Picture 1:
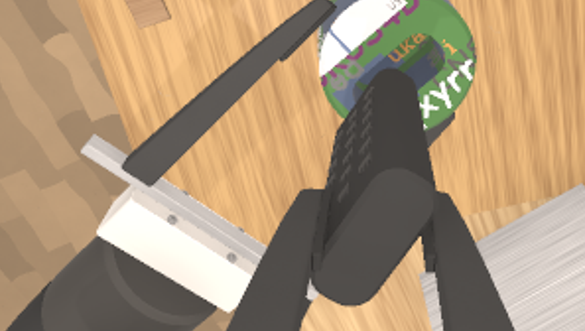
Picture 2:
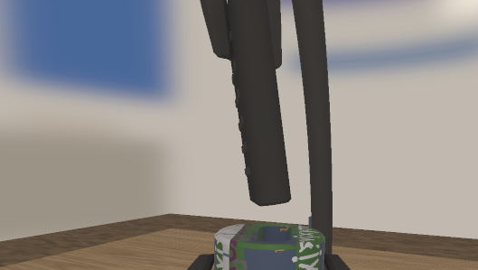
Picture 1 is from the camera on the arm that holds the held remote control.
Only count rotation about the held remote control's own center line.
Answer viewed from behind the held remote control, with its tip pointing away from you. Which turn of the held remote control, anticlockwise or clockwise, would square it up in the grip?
anticlockwise
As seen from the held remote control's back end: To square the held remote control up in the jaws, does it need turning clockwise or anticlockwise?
anticlockwise
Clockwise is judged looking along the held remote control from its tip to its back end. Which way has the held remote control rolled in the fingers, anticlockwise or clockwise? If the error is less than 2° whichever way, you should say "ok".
anticlockwise
